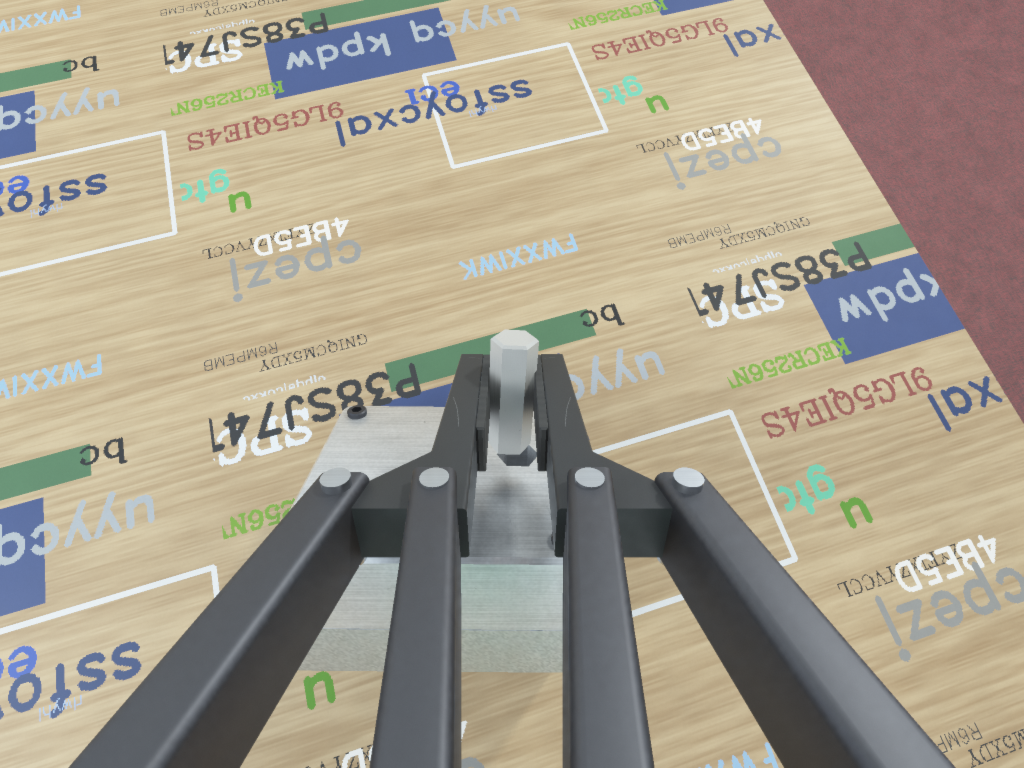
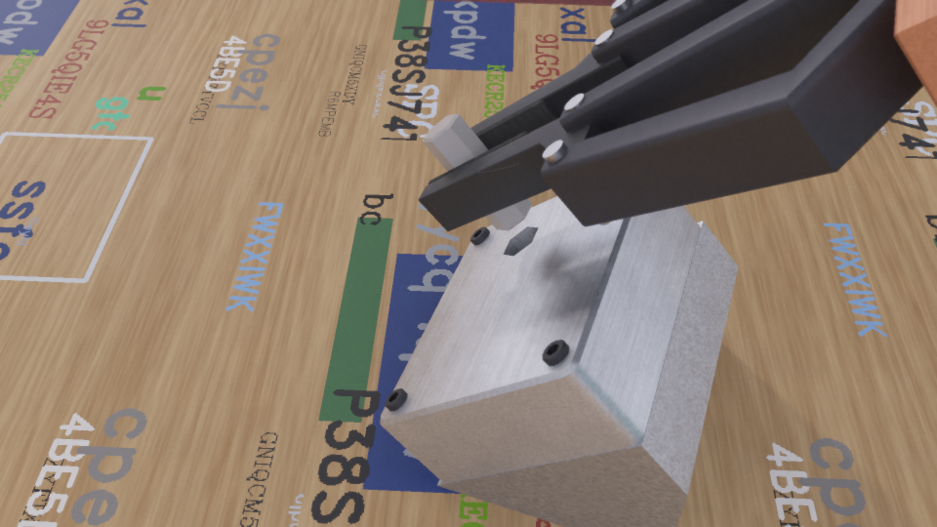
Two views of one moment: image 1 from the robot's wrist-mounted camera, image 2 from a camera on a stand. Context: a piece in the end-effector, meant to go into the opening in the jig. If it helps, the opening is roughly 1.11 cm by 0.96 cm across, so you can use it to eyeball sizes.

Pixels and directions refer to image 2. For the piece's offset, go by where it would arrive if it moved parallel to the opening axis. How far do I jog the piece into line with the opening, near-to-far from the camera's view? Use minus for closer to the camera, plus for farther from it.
+5 mm
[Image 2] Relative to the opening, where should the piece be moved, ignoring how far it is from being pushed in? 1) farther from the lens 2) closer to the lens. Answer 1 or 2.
1
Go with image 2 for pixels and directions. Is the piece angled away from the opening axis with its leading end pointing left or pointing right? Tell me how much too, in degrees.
Left, 1 degree
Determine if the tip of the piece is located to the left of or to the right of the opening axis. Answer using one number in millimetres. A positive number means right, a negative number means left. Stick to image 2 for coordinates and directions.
+3
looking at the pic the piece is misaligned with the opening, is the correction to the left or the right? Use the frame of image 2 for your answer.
to the left
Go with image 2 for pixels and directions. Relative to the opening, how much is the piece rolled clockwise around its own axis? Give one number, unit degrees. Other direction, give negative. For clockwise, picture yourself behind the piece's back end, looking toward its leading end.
0
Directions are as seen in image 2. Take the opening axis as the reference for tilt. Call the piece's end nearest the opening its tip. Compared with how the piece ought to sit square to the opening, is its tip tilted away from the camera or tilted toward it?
Toward it
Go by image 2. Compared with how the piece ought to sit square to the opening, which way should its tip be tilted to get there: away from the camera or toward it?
Away from the camera
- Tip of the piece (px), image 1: [508, 444]
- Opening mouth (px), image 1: [517, 454]
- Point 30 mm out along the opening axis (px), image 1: [520, 351]
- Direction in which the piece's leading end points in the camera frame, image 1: [-0.05, 0.86, 0.50]
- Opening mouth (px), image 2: [520, 241]
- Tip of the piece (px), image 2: [515, 218]
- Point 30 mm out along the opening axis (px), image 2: [442, 152]
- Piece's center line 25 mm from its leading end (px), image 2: [449, 139]
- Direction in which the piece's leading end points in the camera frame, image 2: [0.62, 0.71, 0.35]
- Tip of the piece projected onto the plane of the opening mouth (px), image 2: [534, 240]
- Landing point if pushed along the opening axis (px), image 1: [508, 468]
